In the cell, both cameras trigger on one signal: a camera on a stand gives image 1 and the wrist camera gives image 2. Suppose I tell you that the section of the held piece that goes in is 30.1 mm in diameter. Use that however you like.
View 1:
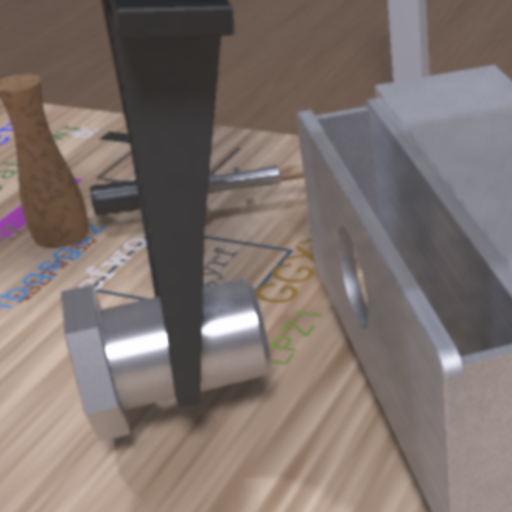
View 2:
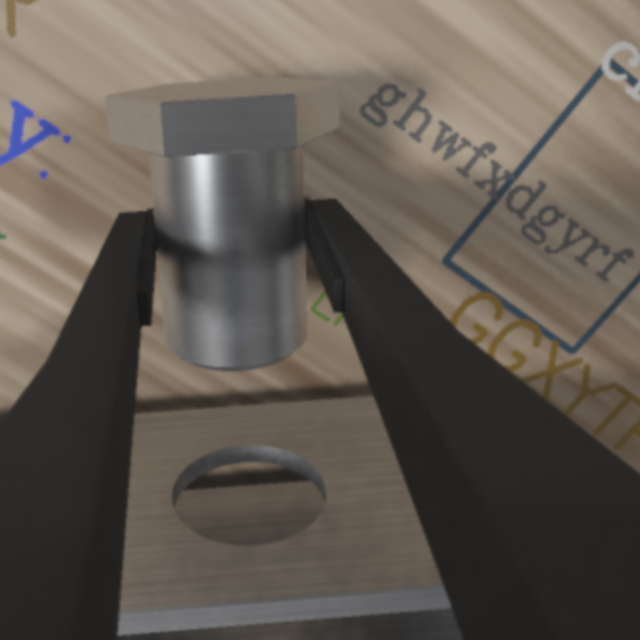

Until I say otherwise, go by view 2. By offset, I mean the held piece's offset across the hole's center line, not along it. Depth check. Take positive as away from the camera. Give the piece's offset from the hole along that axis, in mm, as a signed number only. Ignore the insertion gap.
+9.1
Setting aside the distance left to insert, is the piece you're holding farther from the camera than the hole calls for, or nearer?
Farther
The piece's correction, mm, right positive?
0.9 mm
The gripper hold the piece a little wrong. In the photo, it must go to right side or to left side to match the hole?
Right side
